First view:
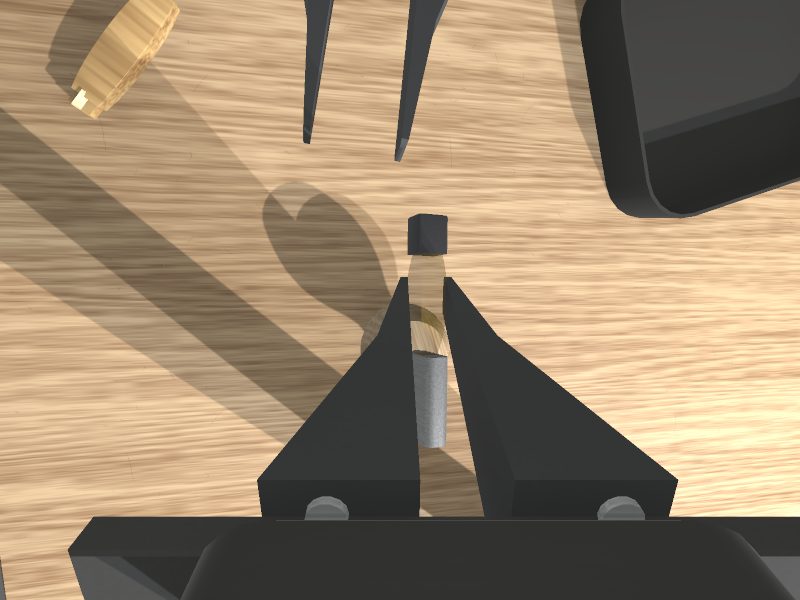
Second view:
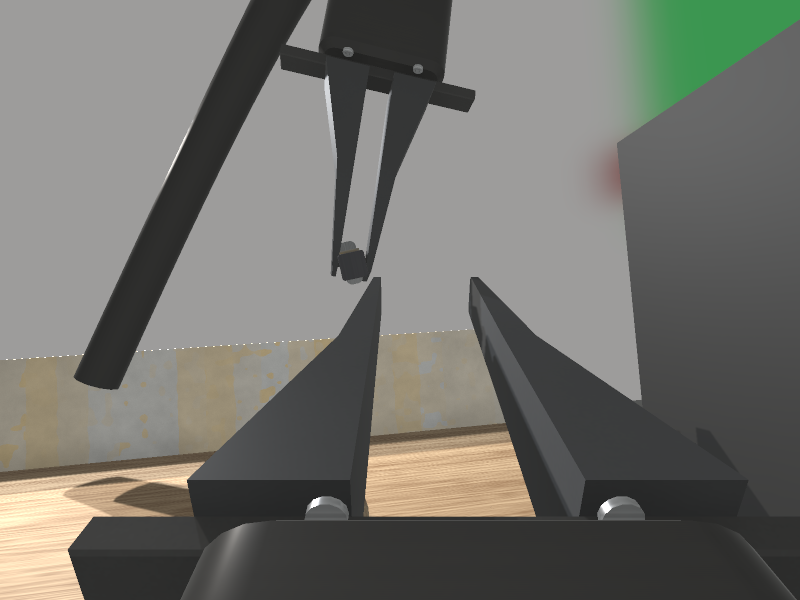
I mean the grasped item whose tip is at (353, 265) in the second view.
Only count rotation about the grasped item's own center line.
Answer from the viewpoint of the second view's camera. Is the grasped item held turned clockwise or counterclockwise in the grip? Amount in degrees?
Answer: 22° counterclockwise
